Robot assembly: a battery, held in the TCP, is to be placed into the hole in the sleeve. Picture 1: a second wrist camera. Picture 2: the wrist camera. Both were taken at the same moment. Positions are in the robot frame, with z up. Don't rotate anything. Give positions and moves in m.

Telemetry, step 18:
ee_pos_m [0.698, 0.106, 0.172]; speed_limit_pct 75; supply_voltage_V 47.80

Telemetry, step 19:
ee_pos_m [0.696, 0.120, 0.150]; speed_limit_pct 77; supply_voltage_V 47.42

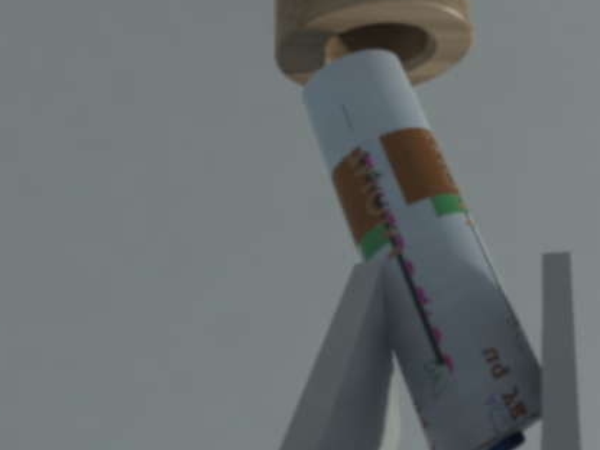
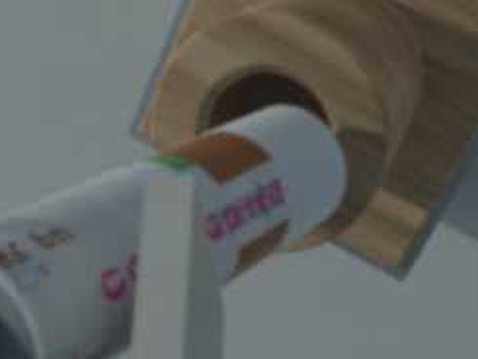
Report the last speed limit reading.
77%
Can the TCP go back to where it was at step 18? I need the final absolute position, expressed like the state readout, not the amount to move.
[0.698, 0.106, 0.172]
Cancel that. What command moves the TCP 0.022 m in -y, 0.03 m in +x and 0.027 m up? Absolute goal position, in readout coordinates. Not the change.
[0.726, 0.098, 0.177]
